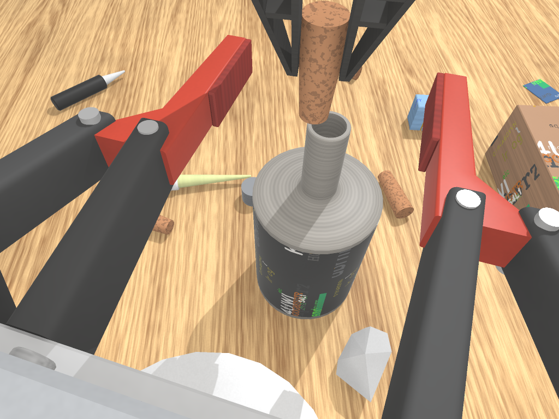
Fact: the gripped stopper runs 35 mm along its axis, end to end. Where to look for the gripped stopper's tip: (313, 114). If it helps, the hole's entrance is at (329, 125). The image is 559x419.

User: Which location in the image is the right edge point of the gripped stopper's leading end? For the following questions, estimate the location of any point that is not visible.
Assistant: (328, 116)
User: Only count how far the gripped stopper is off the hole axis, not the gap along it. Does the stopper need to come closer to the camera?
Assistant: No.
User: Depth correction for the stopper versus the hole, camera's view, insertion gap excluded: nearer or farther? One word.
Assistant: farther
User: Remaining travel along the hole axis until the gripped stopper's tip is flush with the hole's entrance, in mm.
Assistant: 10.6 mm
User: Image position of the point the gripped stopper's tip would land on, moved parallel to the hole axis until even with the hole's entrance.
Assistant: (310, 136)
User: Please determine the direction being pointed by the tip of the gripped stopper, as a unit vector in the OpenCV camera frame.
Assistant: [-0.02, 0.57, 0.82]
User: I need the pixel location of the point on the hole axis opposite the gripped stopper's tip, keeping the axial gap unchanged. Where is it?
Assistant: (333, 102)
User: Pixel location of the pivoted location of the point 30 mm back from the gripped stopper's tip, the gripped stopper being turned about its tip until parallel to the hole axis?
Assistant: (323, 32)
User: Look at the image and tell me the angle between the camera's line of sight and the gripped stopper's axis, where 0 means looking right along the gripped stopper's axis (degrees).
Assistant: 49°
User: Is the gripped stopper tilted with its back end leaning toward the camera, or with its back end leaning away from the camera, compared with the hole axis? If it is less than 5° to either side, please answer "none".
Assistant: none
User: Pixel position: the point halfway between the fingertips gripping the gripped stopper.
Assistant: (319, 70)
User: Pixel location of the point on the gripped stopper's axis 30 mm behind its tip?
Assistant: (323, 32)
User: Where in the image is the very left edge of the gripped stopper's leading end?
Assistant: (299, 112)
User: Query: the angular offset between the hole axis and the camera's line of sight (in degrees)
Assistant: 48°
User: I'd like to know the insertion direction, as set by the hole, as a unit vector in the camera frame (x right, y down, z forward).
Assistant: [-0.02, 0.57, 0.82]
